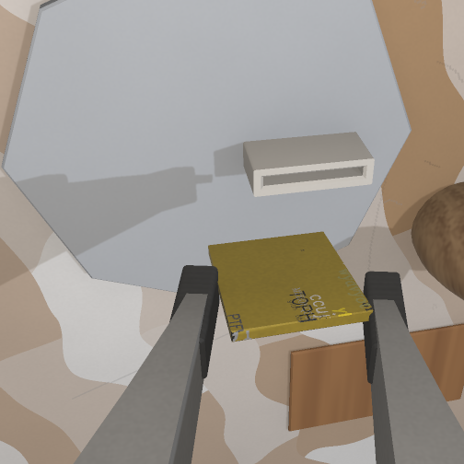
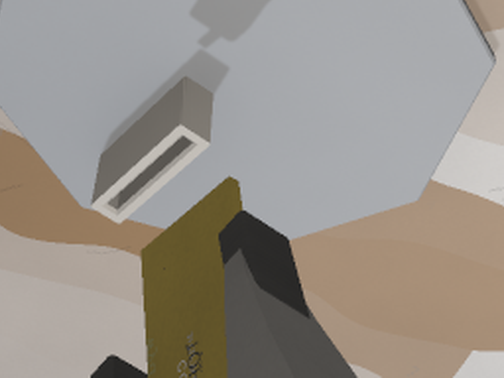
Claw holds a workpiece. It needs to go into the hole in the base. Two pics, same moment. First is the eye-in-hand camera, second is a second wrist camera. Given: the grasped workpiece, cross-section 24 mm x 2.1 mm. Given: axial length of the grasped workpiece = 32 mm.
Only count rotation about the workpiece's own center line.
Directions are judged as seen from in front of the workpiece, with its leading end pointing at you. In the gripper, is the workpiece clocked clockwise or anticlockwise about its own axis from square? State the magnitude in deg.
3° clockwise
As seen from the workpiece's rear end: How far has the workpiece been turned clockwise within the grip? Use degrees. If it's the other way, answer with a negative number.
-3
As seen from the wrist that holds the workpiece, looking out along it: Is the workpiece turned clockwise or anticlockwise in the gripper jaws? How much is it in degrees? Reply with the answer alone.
3° anticlockwise
